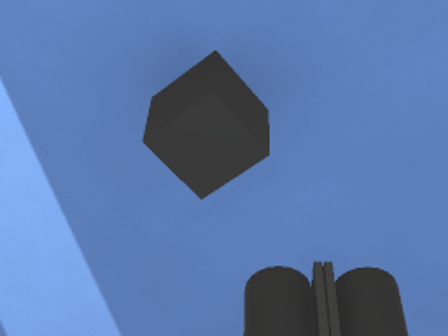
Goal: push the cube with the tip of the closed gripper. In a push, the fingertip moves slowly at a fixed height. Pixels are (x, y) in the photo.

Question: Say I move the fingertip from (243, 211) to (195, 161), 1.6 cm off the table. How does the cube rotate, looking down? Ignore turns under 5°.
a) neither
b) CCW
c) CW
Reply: c
